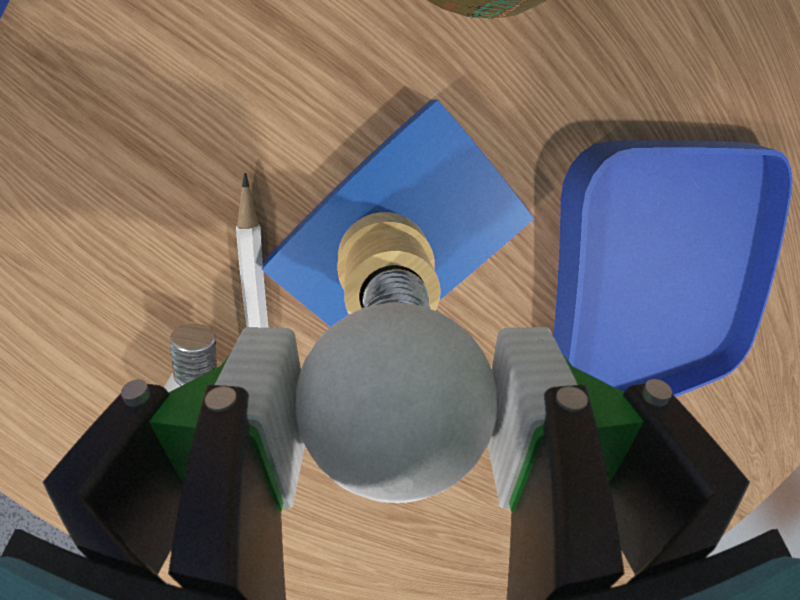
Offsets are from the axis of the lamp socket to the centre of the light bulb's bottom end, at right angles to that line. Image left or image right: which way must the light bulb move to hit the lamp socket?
Image left

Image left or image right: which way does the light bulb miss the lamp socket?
Image right

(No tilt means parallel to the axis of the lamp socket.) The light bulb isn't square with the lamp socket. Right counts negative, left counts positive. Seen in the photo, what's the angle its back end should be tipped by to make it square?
-6.8°

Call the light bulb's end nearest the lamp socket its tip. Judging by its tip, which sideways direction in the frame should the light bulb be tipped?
Left

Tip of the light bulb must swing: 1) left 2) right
1
